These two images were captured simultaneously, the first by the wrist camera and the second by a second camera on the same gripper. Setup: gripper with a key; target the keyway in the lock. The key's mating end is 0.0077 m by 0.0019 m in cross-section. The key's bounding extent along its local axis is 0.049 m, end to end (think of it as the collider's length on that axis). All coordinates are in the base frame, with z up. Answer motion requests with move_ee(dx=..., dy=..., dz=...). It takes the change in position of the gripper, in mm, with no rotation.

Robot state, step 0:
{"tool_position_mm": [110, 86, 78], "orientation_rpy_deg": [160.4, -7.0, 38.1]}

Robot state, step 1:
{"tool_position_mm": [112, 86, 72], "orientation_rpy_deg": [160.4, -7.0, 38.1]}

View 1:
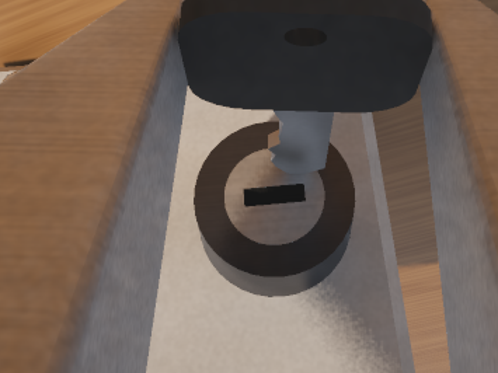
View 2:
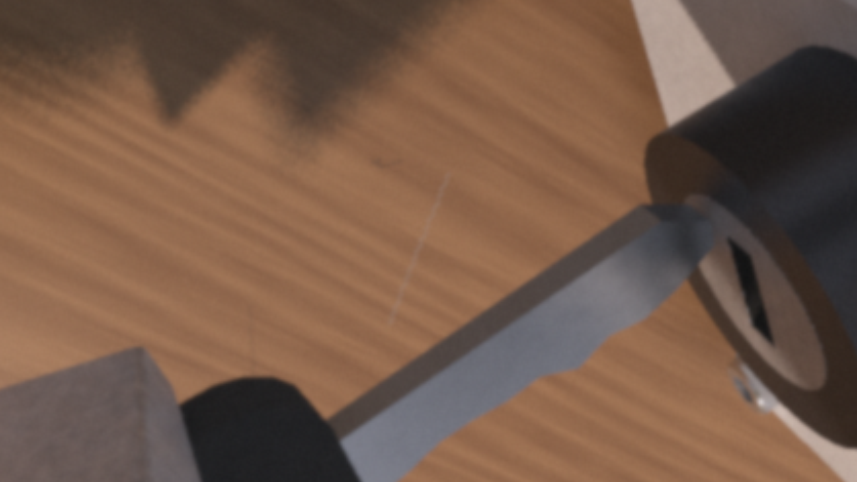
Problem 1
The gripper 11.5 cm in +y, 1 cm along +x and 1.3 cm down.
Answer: move_ee(dx=10, dy=115, dz=-13)
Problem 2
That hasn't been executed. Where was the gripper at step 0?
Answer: [110, 86, 78]
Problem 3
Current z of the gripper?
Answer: 72 mm
